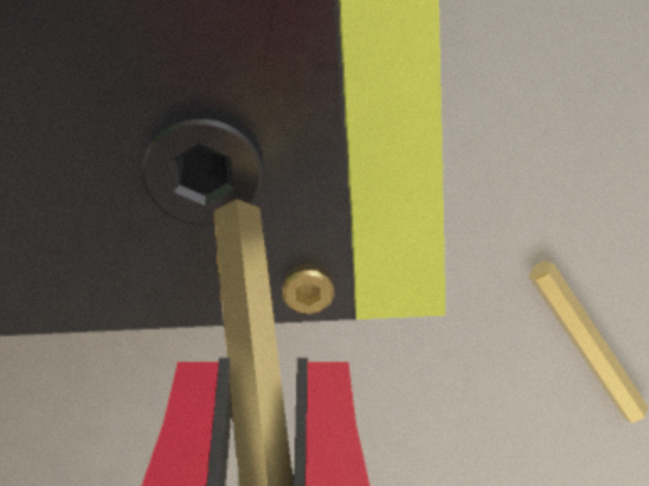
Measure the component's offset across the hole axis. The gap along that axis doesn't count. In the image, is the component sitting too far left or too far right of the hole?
Right
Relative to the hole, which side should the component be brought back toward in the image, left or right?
Left
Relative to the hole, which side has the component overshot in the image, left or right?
Right
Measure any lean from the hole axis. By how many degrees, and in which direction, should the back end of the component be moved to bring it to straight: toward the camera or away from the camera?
9°, toward the camera
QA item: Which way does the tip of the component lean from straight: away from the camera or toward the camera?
The tip leans 9° toward the camera.
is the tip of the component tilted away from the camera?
no
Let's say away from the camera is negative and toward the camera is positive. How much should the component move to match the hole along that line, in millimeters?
+3.1 mm
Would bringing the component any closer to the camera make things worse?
No
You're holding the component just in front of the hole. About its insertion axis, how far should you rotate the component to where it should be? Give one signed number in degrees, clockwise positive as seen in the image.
-3°
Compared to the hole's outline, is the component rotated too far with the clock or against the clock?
with
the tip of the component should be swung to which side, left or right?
right
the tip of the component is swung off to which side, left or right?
left
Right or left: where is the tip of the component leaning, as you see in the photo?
left
